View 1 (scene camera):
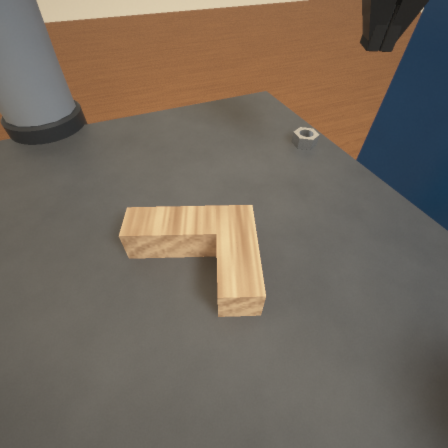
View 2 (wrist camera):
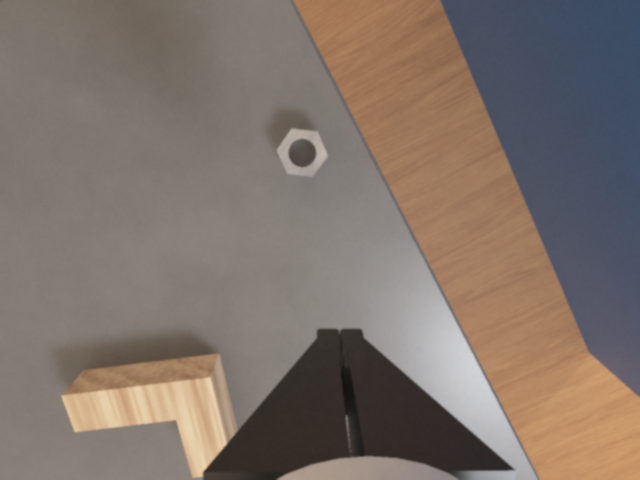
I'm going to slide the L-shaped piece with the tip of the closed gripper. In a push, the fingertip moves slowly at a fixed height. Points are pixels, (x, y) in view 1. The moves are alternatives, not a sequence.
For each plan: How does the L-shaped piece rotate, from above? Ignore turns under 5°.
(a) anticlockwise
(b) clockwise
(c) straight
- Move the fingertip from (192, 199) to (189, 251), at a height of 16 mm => a
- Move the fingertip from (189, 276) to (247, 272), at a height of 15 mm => a
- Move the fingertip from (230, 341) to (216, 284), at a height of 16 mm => c
